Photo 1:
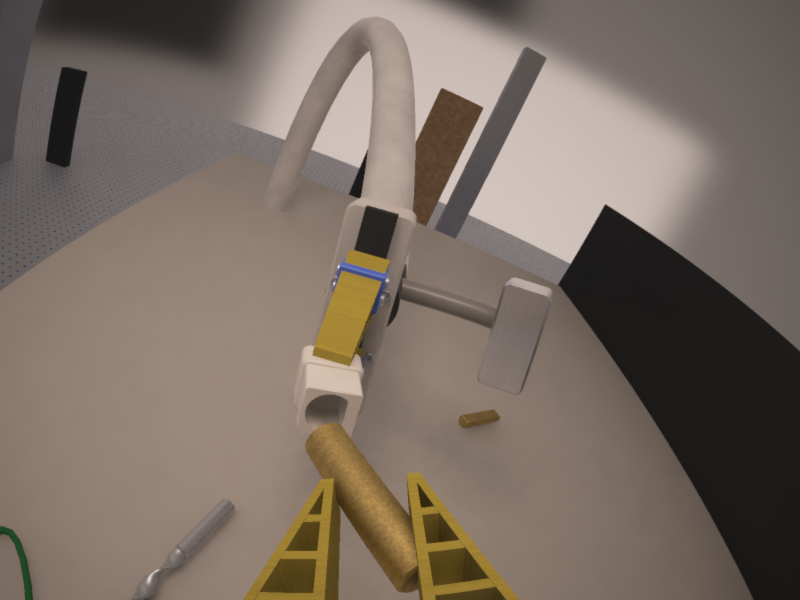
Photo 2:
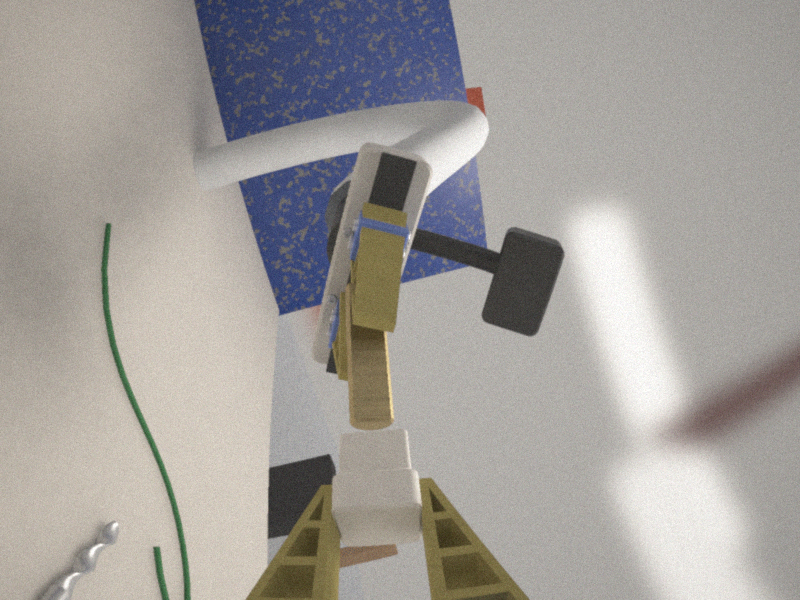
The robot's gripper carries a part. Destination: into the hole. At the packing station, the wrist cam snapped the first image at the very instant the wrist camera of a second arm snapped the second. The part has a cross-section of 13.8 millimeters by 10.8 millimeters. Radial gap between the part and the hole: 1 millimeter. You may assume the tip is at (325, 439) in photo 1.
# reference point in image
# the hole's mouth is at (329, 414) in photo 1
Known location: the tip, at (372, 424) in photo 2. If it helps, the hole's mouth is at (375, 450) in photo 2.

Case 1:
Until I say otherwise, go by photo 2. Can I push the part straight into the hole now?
Not yet. Swing the part's tail end 23° away from the camera, pivoting on its tip. Turn it 8° clockwise, as seen from its tail end. Shift the part 1 mm right and 2 mm toward the camera. Then guide it straight in.
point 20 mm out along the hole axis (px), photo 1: (332, 455)
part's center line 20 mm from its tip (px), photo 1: (356, 485)
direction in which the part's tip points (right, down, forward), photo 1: [-0.53, -0.43, 0.73]
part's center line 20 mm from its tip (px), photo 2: (368, 366)
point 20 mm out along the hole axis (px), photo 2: (373, 402)
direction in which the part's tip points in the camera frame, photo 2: [0.08, 0.84, -0.54]
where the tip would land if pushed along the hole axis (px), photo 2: (373, 454)
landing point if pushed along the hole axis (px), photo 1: (324, 416)
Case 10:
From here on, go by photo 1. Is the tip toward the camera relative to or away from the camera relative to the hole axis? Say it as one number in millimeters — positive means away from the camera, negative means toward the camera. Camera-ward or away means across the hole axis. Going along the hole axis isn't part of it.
0
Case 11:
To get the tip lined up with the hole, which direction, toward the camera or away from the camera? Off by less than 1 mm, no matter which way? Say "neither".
neither
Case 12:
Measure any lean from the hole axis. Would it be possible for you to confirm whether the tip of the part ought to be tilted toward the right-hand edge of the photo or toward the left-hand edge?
It ought to be tilted toward the right-hand edge.
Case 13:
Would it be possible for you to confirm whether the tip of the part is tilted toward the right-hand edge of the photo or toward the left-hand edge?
It is tilted toward the left-hand edge.
